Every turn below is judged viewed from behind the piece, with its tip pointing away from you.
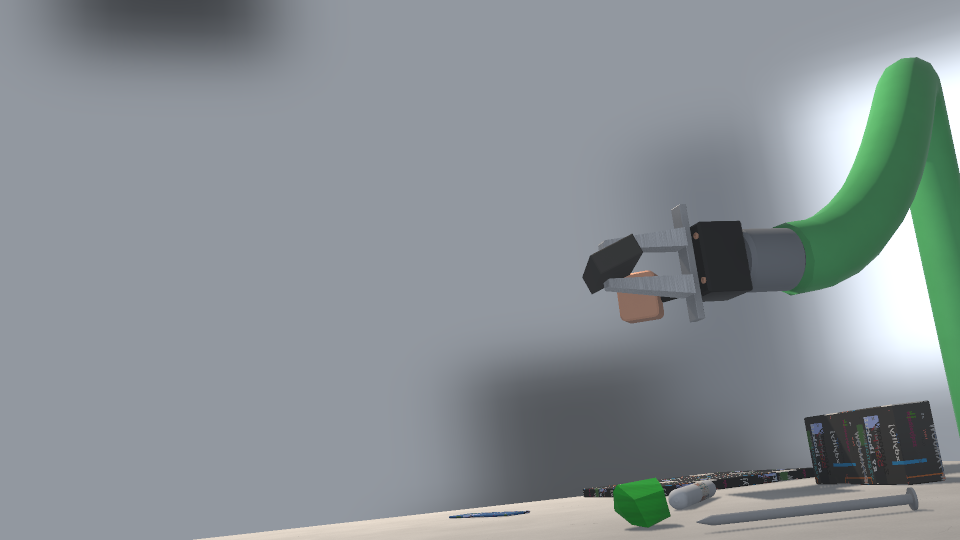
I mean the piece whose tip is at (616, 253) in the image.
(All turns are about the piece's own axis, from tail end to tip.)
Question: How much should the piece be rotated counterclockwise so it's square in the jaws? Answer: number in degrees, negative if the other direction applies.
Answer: 21.3
